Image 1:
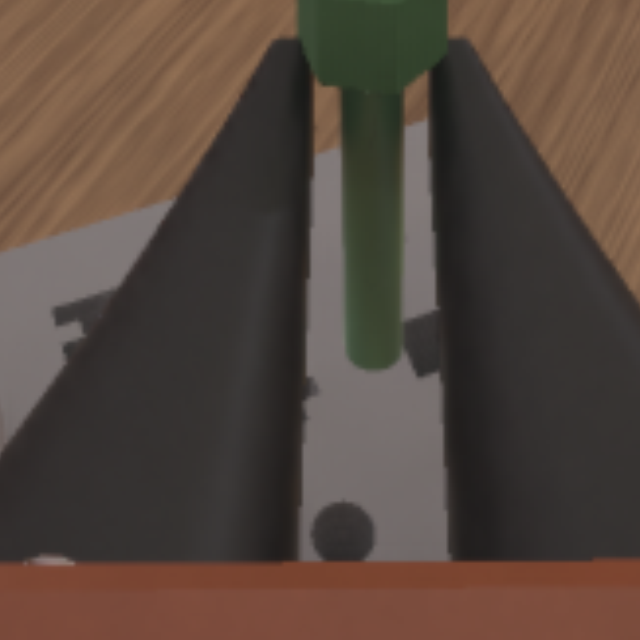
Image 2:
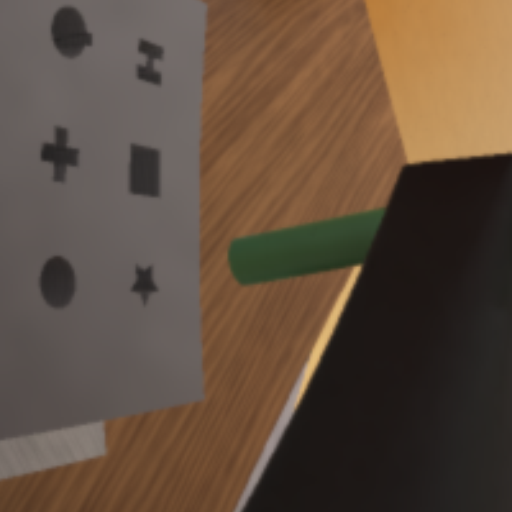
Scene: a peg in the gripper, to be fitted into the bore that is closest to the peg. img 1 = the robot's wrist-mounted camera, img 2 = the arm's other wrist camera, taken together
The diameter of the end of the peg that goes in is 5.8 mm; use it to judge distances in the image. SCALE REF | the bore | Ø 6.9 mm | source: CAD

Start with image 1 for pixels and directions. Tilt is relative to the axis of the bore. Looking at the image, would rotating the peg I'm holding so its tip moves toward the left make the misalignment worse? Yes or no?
No

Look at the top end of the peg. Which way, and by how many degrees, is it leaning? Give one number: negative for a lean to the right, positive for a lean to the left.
+4°

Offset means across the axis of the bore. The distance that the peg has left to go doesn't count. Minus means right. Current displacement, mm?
-1.5 mm

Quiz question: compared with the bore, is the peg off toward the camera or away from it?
Away from it

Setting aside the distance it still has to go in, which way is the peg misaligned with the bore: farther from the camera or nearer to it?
Farther

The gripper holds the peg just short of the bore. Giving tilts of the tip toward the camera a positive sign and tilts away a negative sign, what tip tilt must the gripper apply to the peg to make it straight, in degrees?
-8°

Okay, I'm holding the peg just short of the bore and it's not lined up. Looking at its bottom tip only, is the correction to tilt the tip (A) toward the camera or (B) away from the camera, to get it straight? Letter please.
B
